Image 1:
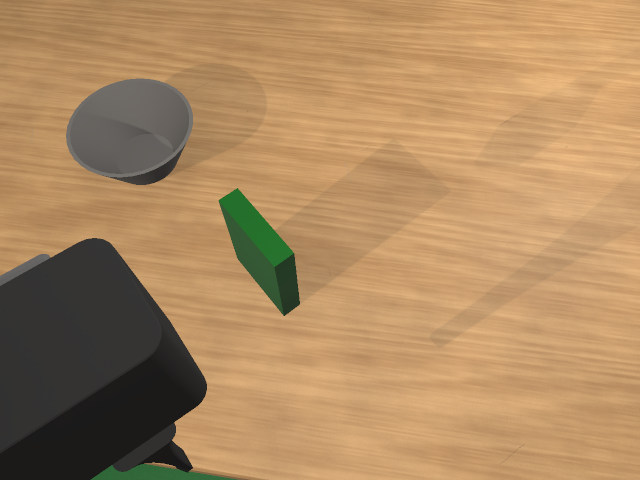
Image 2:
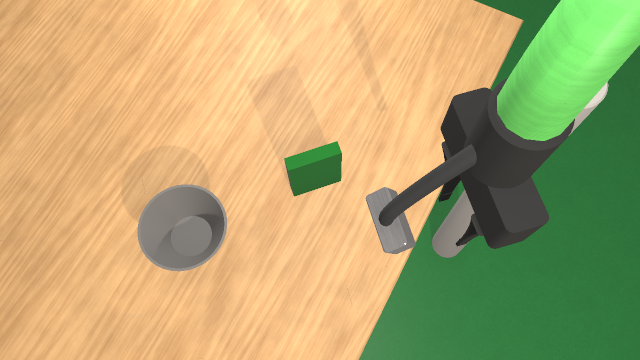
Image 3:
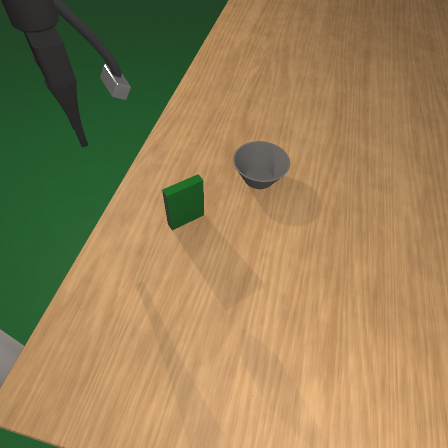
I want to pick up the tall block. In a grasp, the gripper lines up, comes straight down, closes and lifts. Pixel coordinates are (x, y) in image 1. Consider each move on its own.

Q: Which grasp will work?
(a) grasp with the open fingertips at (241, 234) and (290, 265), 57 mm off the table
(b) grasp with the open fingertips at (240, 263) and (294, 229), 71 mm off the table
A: (b)
